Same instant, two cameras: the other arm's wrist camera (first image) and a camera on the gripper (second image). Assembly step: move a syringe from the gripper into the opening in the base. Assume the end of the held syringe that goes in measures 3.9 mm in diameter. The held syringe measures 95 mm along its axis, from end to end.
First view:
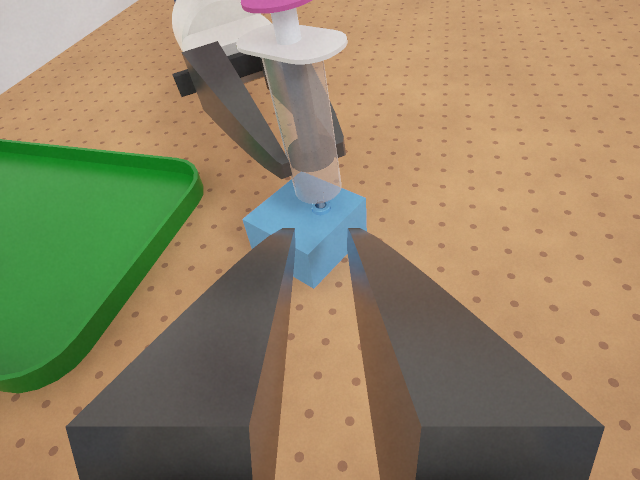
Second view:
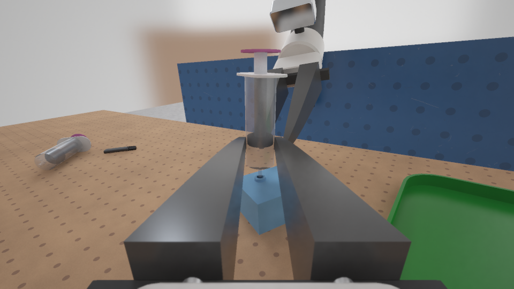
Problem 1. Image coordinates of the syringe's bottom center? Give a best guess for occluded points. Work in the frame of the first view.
(321, 205)
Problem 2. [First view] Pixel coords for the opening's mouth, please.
(320, 204)
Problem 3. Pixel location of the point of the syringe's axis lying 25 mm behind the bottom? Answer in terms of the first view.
(313, 164)
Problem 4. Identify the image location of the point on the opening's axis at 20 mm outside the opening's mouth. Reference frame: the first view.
(316, 172)
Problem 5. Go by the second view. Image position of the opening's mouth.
(260, 176)
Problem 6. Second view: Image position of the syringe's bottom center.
(260, 175)
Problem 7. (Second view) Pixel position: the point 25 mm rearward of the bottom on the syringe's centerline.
(260, 147)
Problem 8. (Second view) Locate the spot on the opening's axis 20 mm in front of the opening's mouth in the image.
(259, 154)
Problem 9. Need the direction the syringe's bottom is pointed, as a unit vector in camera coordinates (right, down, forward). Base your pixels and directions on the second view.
[0.00, 0.94, 0.35]
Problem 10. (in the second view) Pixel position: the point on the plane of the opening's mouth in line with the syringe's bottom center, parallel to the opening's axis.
(260, 176)
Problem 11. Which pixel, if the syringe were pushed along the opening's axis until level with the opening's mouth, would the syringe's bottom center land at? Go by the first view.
(321, 206)
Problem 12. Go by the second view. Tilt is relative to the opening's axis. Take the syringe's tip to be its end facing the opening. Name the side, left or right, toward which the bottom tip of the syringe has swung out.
left
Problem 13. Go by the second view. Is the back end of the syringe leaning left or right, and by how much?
Right, 3°
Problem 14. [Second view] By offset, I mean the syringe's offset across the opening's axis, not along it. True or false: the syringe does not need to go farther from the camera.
True
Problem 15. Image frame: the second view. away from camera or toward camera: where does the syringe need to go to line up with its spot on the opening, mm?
toward camera, 1 mm
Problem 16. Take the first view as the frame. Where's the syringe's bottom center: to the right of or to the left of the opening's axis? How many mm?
0 mm
